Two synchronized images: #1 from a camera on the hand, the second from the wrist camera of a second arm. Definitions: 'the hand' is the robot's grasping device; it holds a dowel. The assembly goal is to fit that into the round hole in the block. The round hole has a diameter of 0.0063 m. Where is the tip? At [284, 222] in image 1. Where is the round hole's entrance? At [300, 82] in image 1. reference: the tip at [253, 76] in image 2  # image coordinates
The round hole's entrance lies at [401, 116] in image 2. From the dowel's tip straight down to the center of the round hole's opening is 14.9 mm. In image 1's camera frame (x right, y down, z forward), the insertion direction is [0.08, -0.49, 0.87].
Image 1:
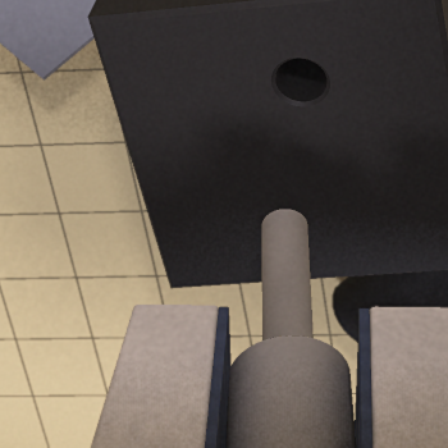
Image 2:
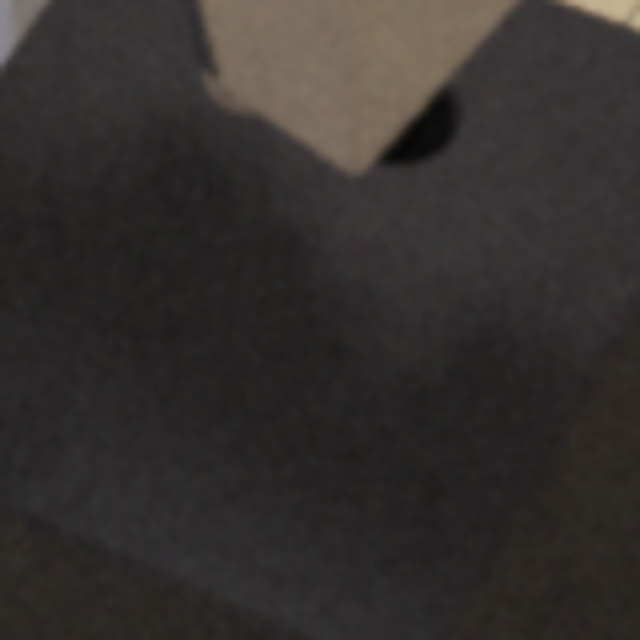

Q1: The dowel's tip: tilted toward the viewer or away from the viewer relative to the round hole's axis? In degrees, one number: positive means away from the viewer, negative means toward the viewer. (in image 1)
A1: -0.5
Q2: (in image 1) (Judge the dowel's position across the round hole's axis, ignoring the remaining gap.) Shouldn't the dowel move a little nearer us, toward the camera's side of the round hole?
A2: Yes
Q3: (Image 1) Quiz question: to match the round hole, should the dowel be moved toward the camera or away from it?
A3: Toward it
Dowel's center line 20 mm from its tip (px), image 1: [288, 357]
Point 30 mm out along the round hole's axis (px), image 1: [264, 250]
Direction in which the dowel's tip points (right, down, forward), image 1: [-0.07, -0.52, 0.85]
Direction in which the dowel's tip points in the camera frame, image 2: [-0.03, 0.42, 0.91]
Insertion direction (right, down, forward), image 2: [0.07, 0.53, 0.85]
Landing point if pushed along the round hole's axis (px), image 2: [298, 226]
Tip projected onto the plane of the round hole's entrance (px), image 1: [300, 143]
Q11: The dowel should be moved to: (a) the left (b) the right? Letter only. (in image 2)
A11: b
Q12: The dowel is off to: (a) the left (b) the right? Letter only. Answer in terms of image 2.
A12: a
